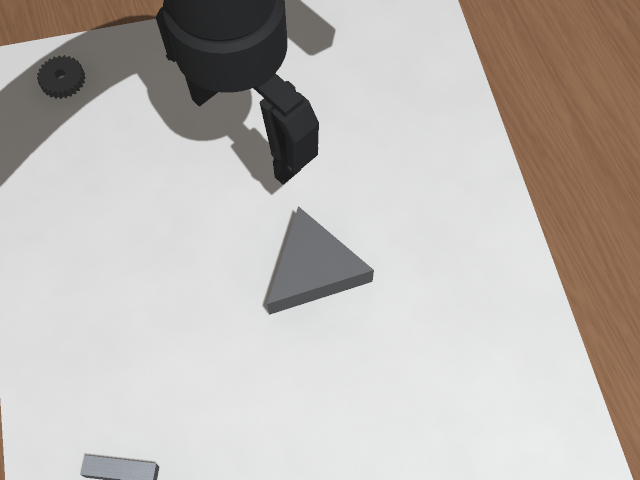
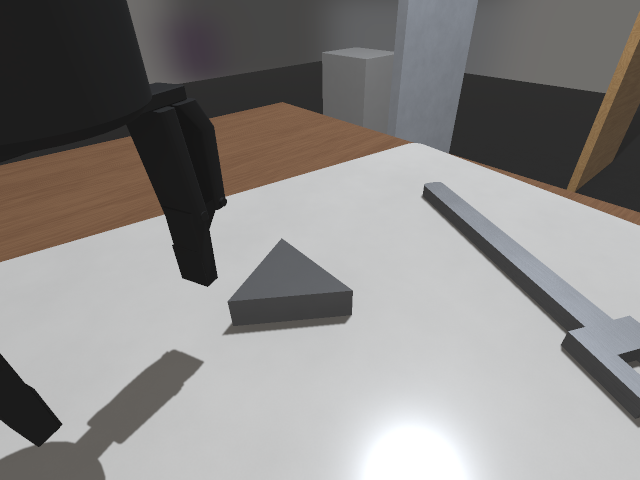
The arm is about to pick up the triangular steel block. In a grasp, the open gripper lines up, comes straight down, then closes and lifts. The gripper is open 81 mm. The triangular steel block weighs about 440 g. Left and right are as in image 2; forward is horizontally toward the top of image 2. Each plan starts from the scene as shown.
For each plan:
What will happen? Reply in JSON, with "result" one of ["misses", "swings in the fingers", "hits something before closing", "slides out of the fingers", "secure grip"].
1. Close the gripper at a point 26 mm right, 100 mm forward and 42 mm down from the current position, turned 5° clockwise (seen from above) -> {"result": "misses"}
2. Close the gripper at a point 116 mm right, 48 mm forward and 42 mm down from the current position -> {"result": "misses"}
